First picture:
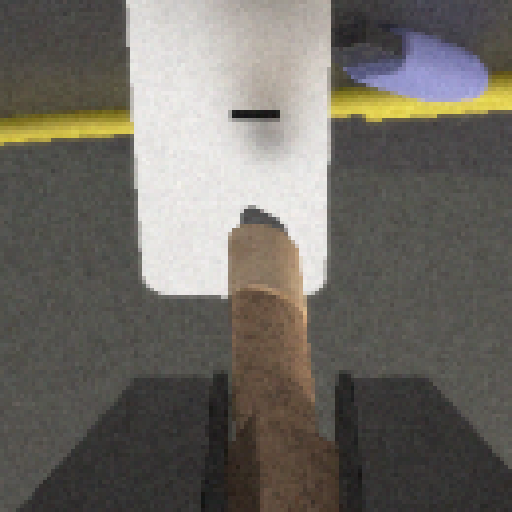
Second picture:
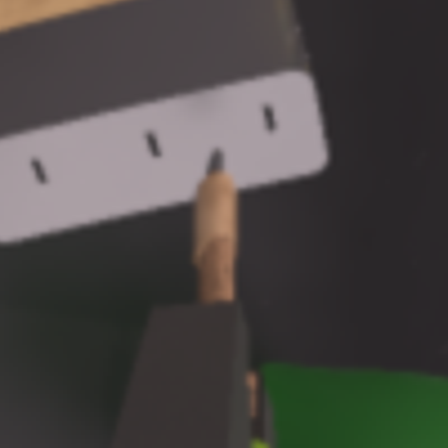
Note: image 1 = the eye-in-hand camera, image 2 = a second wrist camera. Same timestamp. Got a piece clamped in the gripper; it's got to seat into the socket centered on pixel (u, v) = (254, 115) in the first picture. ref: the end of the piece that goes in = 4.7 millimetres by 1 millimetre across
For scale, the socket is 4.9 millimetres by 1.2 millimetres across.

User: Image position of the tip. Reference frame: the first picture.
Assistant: (262, 212)

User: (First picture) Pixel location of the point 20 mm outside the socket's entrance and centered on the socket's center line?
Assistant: (249, 228)

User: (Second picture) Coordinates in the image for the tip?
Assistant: (213, 154)

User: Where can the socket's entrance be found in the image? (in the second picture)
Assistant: (153, 144)

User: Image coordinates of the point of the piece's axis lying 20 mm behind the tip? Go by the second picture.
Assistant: (215, 266)

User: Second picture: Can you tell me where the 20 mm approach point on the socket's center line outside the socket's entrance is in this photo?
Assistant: (164, 253)

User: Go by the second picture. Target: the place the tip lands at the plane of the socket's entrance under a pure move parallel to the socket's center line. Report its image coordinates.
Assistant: (209, 127)

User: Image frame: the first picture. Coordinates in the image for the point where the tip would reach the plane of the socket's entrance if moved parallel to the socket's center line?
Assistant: (263, 183)

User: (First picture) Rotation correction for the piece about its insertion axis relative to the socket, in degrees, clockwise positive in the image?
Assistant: -30

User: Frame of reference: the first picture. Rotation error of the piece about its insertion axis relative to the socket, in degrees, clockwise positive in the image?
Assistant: +30

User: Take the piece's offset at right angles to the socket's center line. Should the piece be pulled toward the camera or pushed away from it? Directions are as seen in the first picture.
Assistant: pulled

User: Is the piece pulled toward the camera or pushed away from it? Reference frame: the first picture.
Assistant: pushed

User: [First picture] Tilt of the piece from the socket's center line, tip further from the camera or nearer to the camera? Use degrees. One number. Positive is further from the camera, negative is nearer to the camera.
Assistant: 5

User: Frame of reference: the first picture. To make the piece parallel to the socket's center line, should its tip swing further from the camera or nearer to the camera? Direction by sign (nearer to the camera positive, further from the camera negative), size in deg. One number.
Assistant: 5

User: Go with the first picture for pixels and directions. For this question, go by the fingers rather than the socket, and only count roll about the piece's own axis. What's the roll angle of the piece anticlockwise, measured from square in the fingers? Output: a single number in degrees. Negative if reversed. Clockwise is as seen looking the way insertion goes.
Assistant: -29

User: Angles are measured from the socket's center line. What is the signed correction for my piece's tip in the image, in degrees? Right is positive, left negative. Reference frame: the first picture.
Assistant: 2°

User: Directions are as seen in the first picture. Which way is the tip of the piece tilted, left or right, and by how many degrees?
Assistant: Left, 2 degrees

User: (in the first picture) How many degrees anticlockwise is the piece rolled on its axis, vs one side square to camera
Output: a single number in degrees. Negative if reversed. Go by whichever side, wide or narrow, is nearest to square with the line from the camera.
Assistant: -32

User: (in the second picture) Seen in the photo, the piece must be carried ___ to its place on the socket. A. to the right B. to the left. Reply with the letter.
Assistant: B

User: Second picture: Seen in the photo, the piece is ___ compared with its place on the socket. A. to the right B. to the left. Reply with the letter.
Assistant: A
